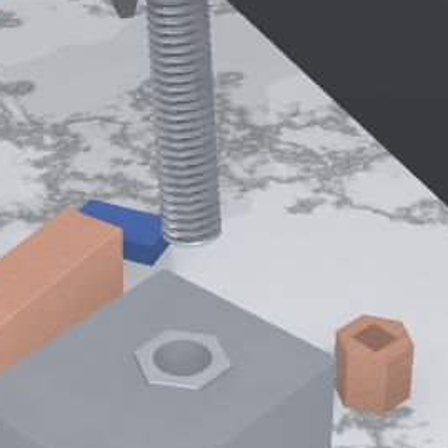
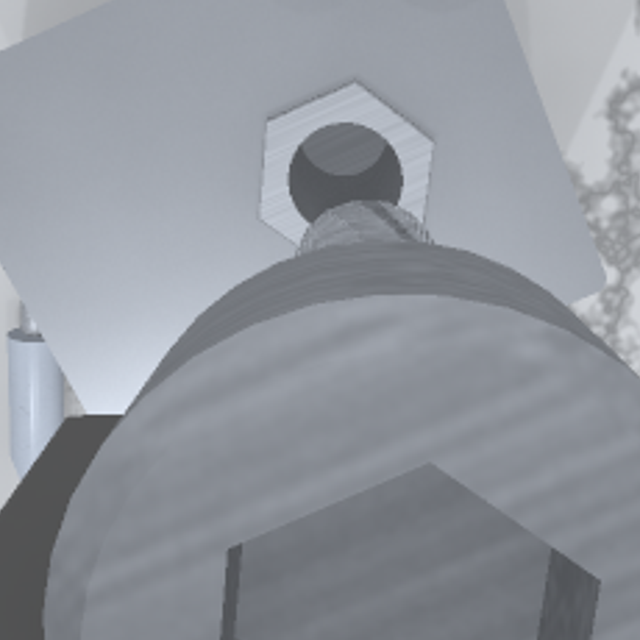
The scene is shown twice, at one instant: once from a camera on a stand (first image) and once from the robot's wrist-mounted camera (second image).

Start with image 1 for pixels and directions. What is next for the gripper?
Swing the held screw's tail end 3 deg right and 5 deg towards the camera, pivoting on its tip. Move the held screw 3 mm left and 2 mm away from the camera. Then push it straight in.
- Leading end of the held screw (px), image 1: (191, 233)
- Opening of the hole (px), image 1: (182, 357)
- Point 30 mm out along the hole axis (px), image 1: (182, 286)
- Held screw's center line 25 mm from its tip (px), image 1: (187, 165)
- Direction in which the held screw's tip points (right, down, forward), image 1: [0.08, 0.87, 0.49]
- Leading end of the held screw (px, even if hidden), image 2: (367, 271)
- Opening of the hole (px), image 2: (345, 180)
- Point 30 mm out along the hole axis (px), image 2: (347, 215)
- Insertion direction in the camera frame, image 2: [-0.08, -0.35, 0.93]
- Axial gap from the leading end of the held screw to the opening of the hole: 53 mm
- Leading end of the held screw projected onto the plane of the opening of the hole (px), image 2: (359, 196)
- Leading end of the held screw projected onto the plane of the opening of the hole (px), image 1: (192, 360)

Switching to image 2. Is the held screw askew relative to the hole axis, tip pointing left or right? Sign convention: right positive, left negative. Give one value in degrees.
+1
